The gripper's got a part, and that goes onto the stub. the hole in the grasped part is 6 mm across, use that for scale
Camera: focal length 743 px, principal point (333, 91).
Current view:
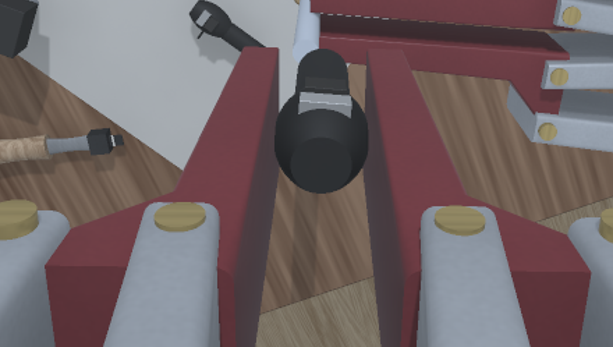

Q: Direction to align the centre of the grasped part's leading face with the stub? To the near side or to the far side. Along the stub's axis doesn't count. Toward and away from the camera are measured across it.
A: near side
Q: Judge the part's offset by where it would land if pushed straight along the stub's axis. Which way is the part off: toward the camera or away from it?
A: Away from the camera, 1.7 mm.
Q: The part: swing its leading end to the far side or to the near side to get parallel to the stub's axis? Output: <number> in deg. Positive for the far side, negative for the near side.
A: 0
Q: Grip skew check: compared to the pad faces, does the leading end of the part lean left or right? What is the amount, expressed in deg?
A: 0 degrees
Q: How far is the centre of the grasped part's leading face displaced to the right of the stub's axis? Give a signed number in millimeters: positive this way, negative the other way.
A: 3.8
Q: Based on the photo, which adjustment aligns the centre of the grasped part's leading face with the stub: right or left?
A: left
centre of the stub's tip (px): (305, 52)
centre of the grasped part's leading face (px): (322, 72)
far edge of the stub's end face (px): (305, 64)
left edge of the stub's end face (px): (292, 51)
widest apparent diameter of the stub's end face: 26 px
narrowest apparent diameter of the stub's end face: 25 px
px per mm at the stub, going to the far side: 4.5
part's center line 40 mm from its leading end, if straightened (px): (321, 155)
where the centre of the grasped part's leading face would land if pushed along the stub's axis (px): (322, 60)
